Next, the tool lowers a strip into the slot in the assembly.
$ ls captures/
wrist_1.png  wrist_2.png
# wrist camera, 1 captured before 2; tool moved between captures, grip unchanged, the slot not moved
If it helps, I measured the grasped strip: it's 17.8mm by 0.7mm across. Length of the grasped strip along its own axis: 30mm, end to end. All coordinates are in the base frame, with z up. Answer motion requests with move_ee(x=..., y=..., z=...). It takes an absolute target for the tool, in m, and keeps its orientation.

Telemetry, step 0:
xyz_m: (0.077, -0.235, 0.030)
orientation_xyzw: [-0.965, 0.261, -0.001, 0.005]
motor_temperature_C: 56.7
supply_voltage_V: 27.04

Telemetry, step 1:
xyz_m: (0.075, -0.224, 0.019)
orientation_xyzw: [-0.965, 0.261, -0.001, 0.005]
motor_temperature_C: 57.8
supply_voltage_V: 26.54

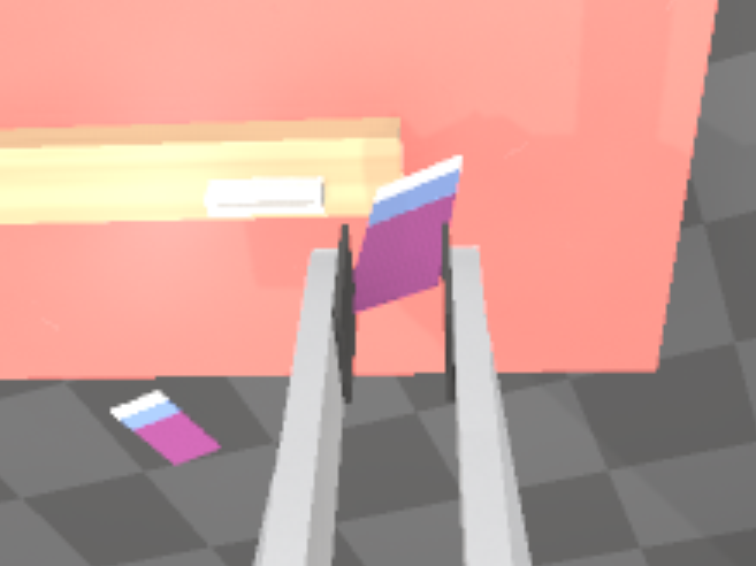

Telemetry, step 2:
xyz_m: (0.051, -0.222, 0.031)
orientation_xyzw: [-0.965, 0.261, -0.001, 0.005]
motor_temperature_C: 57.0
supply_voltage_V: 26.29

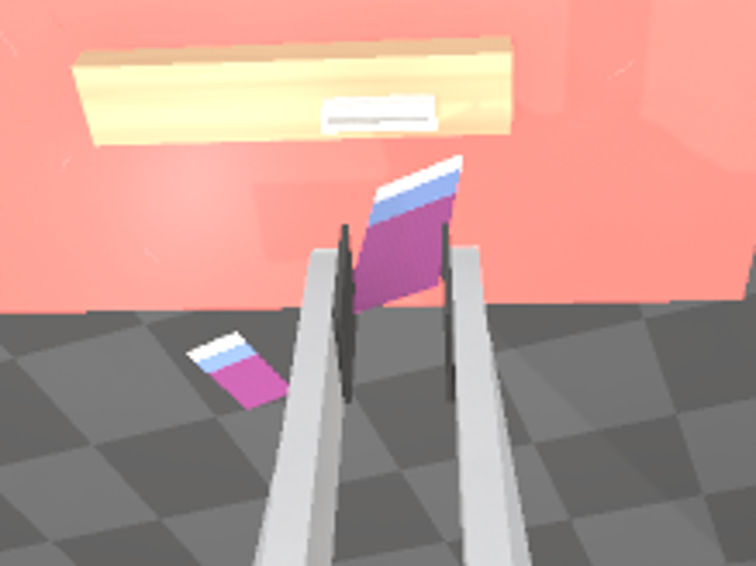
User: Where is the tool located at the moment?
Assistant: (0.051, -0.222, 0.031)

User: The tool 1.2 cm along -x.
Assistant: move_ee(x=0.039, y=-0.222, z=0.031)

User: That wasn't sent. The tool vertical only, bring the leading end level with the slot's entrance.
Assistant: move_ee(x=0.051, y=-0.222, z=0.017)

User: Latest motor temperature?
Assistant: 57.0 C
